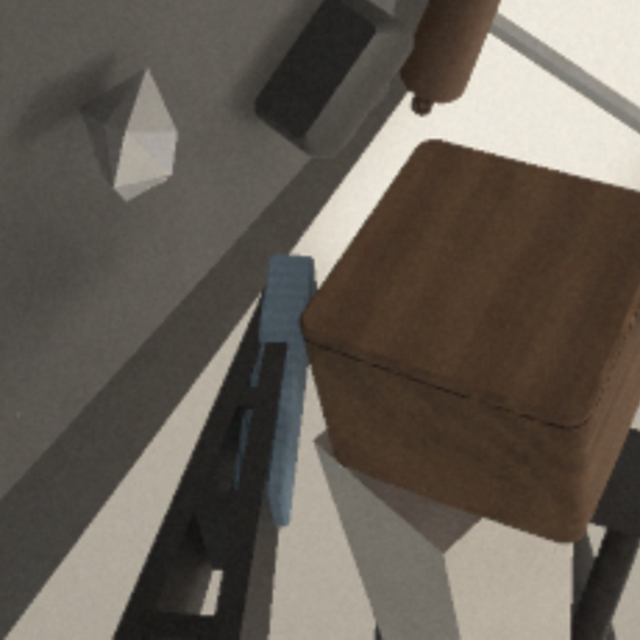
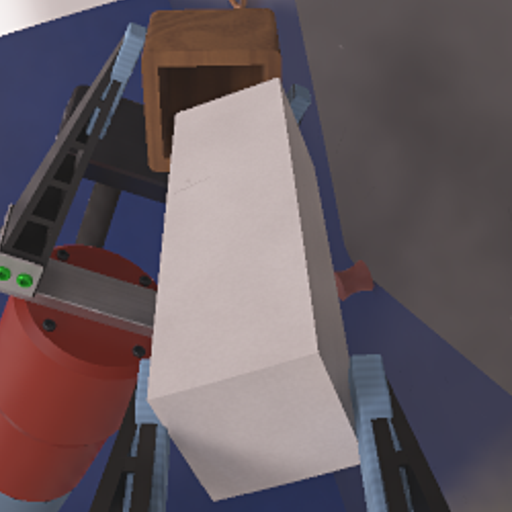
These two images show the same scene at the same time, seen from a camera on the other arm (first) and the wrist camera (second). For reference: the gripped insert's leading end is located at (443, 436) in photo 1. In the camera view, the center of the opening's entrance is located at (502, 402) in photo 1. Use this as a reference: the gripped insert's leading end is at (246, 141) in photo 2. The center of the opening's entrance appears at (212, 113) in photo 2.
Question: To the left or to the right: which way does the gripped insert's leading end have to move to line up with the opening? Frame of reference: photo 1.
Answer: right
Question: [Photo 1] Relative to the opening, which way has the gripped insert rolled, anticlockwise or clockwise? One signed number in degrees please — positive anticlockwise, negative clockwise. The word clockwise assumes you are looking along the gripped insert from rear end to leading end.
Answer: 20
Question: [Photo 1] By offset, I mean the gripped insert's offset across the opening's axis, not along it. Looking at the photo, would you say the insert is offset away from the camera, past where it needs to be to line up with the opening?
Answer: Yes
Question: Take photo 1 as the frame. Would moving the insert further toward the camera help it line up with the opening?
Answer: Yes
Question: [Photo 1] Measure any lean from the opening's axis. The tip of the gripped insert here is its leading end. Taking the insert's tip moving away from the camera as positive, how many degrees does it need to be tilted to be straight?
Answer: 2°
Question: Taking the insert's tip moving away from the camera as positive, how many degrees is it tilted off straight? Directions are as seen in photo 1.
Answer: -2°
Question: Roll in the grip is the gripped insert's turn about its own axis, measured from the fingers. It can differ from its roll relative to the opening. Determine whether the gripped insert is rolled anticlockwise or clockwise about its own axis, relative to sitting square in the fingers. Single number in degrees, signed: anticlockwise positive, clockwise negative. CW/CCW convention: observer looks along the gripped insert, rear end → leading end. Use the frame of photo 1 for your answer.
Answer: 20
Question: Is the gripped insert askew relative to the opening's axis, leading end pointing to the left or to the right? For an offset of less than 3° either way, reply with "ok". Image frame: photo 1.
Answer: ok
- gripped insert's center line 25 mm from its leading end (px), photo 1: (455, 509)
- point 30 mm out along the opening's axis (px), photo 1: (507, 501)
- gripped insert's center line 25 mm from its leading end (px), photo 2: (249, 190)
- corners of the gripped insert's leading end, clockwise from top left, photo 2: (175, 113), (278, 77), (314, 167), (216, 200)
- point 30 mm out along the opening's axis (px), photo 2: (211, 171)
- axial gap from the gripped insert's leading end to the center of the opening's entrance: 11.0 mm
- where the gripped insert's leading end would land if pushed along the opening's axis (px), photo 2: (245, 121)
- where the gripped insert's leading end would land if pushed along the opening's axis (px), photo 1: (437, 397)
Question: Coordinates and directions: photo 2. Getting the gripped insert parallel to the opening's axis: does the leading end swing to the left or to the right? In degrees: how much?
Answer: 0°
